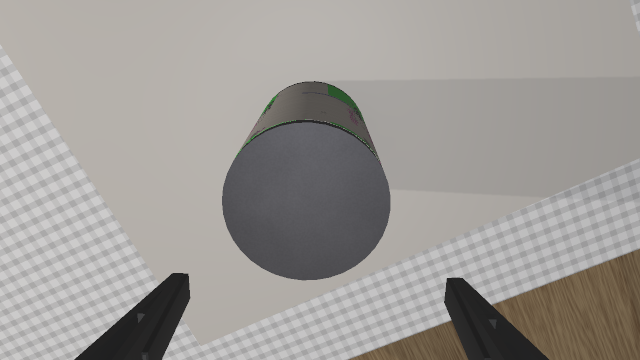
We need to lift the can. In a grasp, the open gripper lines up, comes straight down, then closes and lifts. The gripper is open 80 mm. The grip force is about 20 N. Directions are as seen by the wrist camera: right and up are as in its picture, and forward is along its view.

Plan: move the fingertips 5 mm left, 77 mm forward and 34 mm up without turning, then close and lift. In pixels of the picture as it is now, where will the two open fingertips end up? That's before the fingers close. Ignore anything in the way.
(220, 177) and (392, 180)

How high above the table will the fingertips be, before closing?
83 mm

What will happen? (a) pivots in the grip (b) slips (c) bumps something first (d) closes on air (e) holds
e
